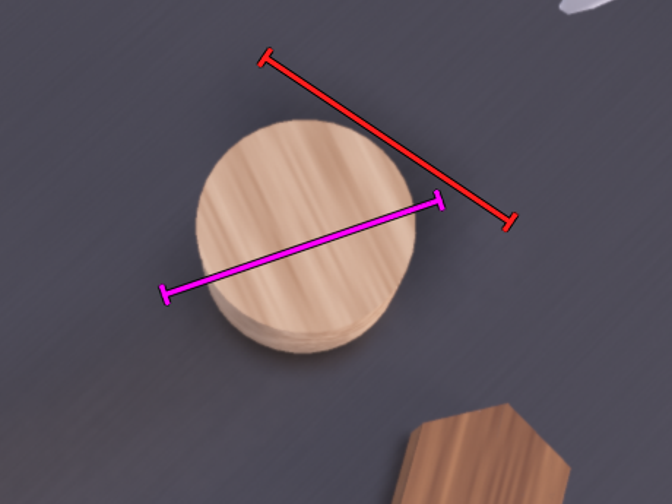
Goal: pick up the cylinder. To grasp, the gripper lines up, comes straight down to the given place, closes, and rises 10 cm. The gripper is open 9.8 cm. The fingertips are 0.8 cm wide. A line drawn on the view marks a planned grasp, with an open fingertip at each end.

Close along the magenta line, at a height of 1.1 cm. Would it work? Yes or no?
Yes
